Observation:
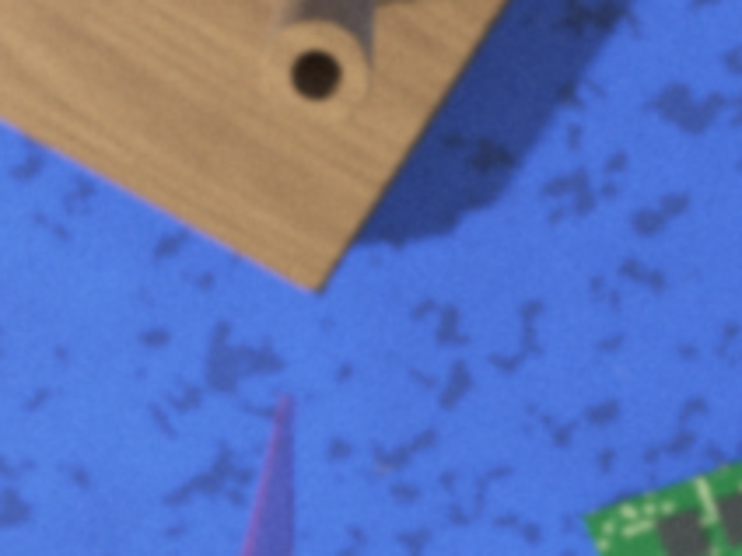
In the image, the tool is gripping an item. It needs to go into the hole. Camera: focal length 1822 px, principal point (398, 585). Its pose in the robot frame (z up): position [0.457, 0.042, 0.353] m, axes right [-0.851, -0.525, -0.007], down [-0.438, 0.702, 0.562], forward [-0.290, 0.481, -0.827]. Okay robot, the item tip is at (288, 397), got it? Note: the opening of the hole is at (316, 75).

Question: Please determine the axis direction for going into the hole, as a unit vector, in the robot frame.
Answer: [0.00, 0.00, -1.00]
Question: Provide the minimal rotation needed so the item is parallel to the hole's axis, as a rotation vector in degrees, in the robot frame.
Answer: [1, 0, 0]
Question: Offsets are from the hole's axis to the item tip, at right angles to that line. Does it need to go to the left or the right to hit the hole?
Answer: left
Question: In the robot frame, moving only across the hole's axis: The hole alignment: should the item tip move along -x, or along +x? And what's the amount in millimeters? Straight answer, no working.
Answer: 5 mm +x
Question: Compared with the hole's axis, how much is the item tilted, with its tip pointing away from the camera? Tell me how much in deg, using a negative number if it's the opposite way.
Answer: -1.1
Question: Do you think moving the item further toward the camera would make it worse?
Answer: No
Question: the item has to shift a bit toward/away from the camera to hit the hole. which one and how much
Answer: toward, 8 mm
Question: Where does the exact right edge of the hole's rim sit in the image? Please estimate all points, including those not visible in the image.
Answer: (343, 79)
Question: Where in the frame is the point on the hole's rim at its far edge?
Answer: (313, 101)
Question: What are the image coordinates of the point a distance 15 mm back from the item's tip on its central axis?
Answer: (279, 468)
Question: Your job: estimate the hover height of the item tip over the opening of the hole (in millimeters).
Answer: 85
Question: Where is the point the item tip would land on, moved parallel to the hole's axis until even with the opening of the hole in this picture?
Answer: (321, 126)
